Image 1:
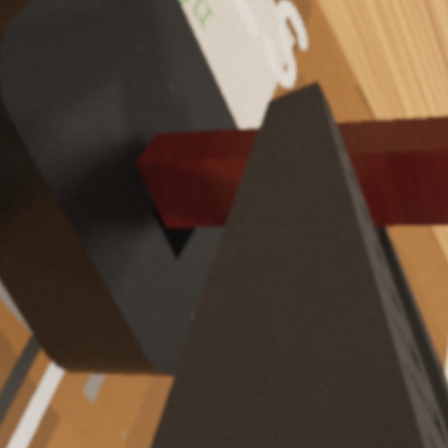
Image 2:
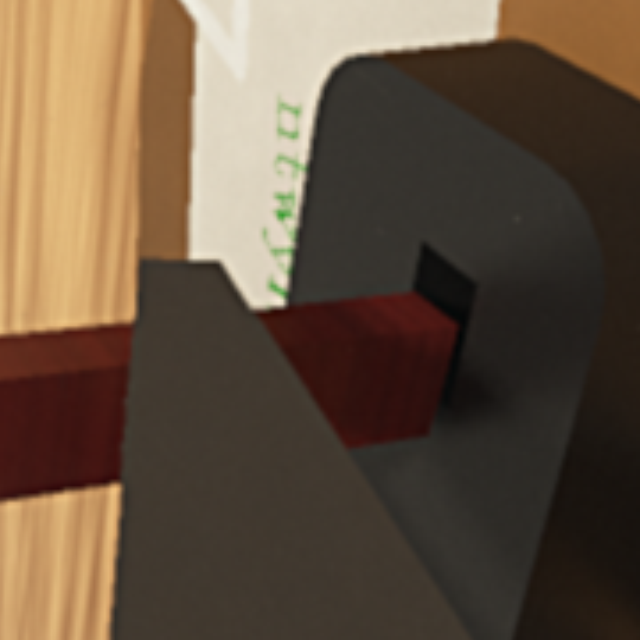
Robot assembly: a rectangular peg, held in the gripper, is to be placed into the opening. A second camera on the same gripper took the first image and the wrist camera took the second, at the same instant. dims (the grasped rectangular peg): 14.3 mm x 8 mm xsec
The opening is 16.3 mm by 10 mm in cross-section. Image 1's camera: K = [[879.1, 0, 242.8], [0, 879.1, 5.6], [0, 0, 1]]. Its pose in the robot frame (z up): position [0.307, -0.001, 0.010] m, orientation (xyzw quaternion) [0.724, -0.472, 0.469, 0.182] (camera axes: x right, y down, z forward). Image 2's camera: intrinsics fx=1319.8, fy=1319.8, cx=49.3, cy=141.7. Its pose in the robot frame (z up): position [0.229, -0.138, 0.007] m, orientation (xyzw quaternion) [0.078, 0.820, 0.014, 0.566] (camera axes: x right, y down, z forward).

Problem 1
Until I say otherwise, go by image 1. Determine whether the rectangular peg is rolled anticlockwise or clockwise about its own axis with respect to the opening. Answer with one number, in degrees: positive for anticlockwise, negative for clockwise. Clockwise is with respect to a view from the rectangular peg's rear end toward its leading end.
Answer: +3

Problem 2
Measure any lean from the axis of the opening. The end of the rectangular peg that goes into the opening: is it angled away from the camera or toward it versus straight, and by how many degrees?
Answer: Toward the camera, 3°

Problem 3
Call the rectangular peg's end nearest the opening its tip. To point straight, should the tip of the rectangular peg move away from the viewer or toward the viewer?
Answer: away

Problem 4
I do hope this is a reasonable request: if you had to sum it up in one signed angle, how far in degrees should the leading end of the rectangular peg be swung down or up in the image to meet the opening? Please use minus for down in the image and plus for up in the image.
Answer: -3°

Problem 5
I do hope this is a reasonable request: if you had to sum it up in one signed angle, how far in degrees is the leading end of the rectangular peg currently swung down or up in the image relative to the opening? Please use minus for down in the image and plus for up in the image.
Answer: +3°

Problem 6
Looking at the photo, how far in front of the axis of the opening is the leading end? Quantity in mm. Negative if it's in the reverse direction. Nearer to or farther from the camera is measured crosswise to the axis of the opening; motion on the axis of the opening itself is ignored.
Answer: +3.1

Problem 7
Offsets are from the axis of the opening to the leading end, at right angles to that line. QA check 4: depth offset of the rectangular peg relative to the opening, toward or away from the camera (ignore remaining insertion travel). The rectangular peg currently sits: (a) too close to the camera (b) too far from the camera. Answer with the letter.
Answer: a

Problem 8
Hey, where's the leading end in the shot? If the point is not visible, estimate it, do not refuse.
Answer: [161, 180]

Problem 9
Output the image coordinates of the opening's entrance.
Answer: [170, 205]

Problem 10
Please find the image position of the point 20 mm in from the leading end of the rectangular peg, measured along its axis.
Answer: [263, 177]

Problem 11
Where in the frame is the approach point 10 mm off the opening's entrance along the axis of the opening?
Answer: [217, 201]

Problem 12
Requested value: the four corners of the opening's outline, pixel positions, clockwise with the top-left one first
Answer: [163, 151], [199, 222], [176, 260], [137, 186]

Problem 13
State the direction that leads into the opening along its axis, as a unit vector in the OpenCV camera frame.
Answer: [-0.85, 0.18, 0.49]

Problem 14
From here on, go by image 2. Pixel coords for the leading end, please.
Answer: [421, 363]

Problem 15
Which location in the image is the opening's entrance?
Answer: [435, 323]

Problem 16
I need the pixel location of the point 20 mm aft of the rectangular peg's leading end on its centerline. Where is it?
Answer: [270, 383]

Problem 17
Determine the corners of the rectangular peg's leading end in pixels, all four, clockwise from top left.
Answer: [413, 291], [457, 326], [429, 436], [387, 398]

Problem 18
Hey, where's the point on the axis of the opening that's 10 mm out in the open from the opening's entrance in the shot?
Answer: [360, 338]

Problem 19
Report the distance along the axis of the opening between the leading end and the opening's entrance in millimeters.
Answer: 0.7 mm

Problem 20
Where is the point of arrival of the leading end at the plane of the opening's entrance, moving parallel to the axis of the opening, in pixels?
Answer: [426, 362]

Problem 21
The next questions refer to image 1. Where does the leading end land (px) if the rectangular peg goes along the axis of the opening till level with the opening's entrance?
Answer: [158, 180]

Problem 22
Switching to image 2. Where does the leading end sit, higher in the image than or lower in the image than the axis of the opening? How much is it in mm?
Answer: Lower, 4.0 mm

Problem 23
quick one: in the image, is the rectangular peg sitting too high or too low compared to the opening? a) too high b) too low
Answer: b

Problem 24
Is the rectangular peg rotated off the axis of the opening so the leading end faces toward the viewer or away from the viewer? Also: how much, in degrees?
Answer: Away, 2 degrees

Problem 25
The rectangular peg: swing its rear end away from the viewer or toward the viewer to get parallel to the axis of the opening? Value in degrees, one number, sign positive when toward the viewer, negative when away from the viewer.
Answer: -2
